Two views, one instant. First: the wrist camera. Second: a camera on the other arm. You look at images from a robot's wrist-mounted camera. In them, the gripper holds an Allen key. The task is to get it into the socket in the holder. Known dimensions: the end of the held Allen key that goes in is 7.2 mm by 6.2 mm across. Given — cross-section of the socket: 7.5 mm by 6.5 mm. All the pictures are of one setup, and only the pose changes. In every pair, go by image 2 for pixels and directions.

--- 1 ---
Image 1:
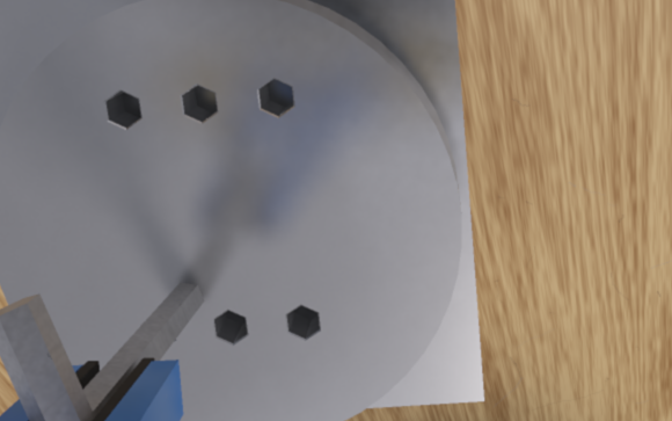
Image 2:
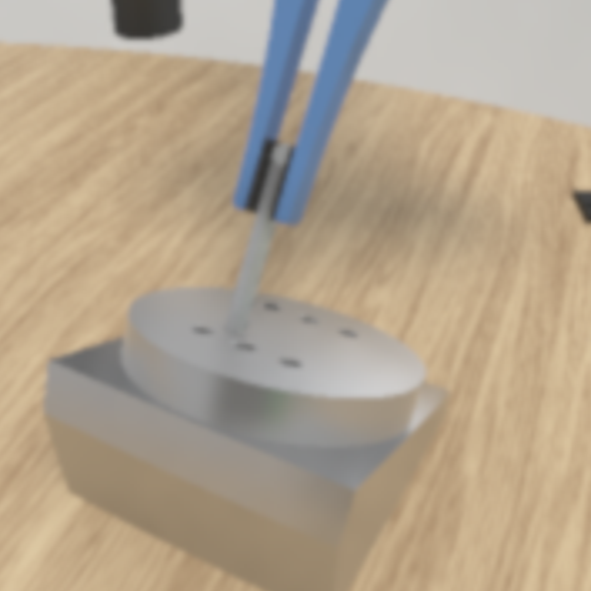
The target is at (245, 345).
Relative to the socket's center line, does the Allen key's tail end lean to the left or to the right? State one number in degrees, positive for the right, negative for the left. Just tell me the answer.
+4

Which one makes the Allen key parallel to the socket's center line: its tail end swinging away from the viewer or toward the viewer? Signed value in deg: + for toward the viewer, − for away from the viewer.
+5

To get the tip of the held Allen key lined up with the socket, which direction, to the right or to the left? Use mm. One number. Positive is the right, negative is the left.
+3.9

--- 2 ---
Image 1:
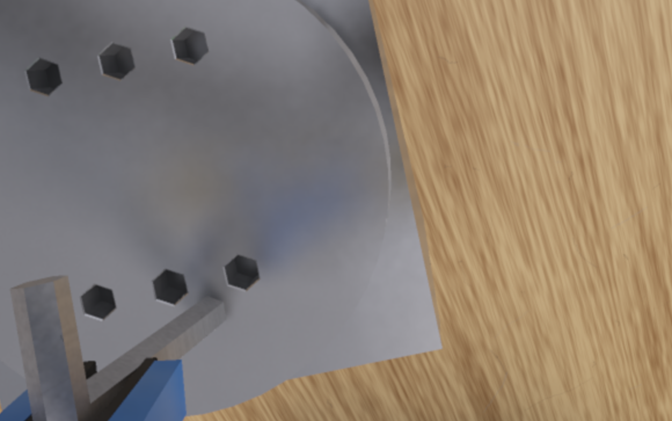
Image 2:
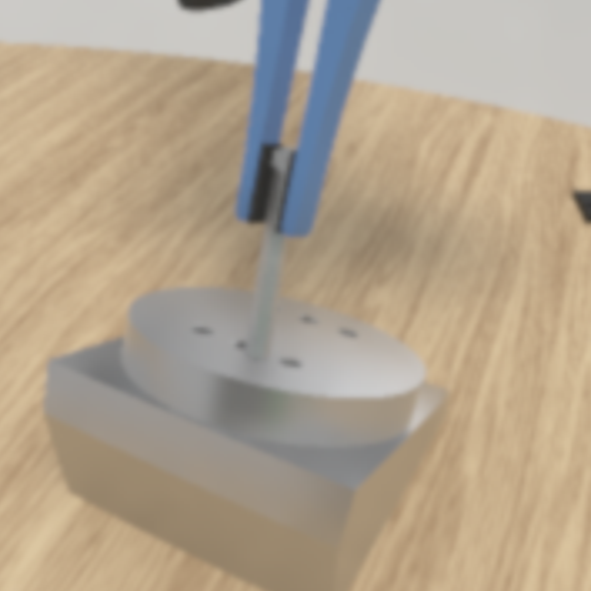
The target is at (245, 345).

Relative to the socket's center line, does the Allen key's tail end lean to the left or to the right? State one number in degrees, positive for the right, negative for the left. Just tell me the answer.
-3

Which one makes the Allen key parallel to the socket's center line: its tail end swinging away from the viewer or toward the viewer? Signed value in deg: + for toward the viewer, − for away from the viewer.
+6

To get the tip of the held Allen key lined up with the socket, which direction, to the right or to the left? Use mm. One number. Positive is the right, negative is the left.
-3.9

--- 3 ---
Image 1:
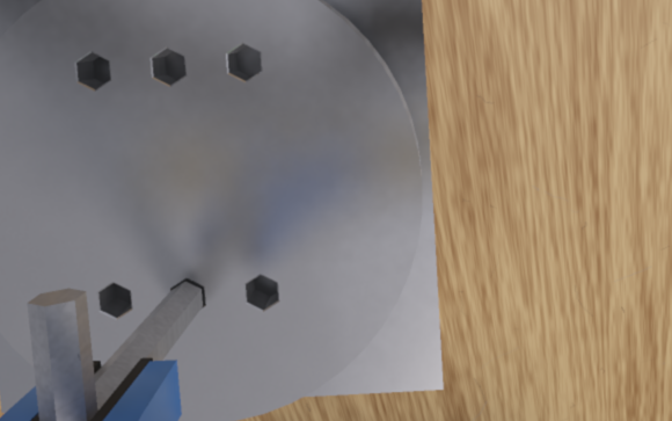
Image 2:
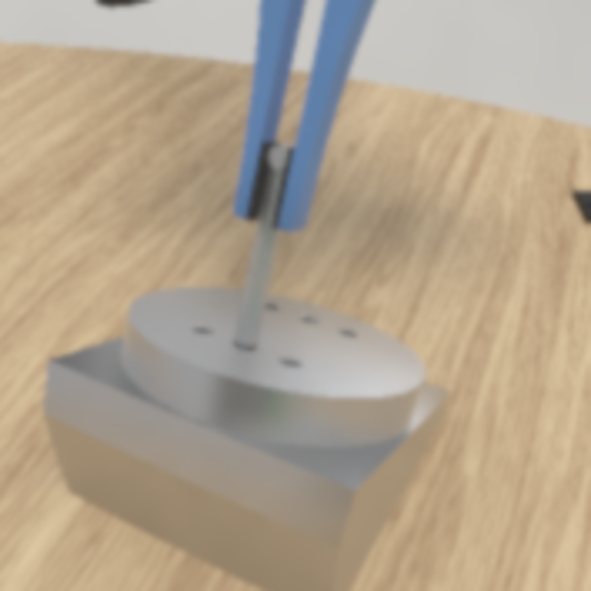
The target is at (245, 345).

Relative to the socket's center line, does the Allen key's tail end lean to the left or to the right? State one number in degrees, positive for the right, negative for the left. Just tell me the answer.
0

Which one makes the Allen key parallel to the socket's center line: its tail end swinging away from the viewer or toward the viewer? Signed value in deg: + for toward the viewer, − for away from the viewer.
0

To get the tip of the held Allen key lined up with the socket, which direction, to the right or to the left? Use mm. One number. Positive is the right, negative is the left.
0.0

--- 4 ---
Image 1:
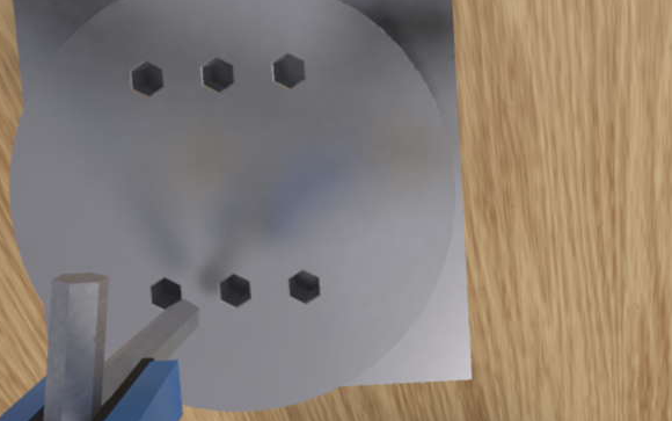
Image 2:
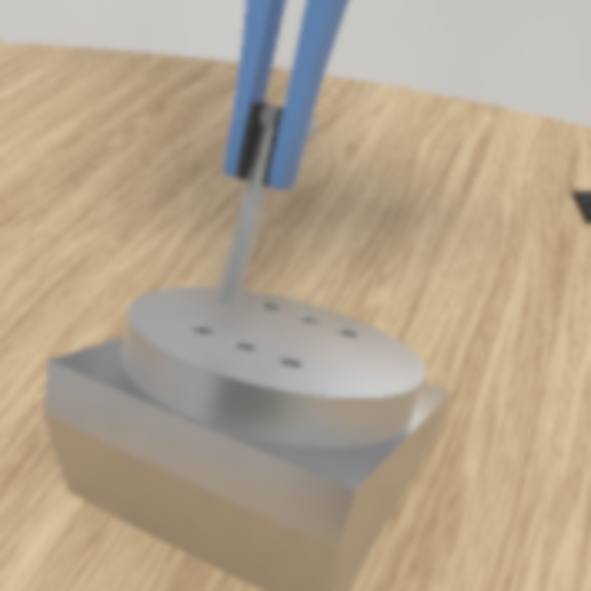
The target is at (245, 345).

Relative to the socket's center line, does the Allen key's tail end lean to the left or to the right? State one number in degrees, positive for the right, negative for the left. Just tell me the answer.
+4

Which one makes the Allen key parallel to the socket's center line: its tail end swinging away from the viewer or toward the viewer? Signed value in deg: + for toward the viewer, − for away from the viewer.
+5

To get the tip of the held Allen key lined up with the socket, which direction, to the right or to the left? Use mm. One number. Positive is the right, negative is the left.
+7.7
